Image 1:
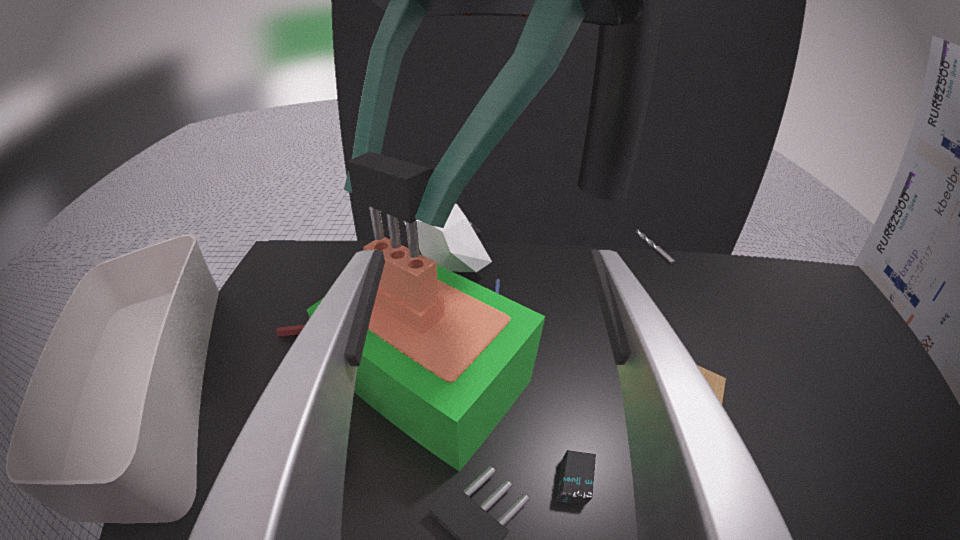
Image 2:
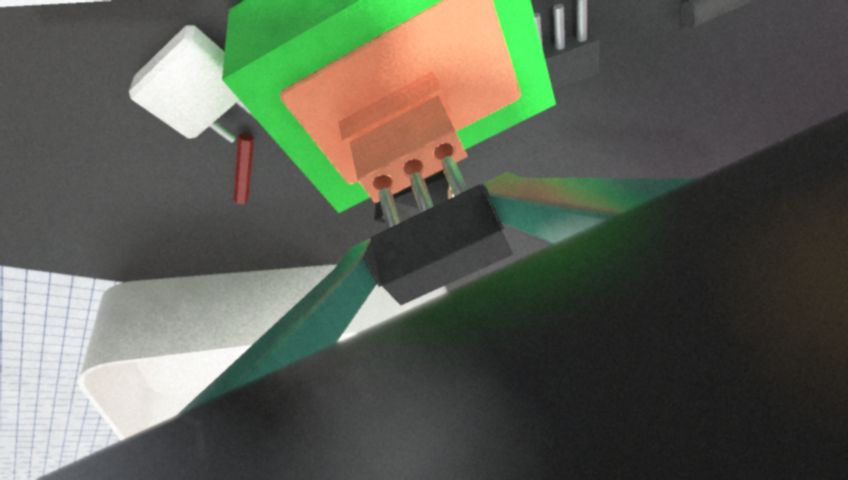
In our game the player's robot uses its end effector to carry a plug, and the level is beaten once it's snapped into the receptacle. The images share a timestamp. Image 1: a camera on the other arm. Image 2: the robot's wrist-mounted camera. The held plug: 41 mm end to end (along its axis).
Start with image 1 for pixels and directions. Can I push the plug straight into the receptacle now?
Yes. It's lined up and straight, so guide it straight in.
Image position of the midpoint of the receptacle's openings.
(397, 253)
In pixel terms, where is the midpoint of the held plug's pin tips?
(396, 245)
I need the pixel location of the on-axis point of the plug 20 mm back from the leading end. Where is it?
(391, 208)
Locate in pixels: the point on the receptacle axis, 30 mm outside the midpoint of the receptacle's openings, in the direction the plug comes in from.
(391, 196)
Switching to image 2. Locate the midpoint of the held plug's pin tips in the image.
(415, 177)
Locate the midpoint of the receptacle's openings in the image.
(413, 168)
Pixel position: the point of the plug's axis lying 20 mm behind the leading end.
(430, 219)
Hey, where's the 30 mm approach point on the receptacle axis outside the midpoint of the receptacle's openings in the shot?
(434, 229)
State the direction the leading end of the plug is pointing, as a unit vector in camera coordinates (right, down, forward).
[-0.24, -0.73, 0.64]
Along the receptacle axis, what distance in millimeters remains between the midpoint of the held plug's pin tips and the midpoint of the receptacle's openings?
4.6 mm
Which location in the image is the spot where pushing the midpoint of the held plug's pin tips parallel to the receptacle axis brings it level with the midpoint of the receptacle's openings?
(413, 169)
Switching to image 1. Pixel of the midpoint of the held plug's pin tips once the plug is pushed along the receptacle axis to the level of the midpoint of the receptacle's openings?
(397, 253)
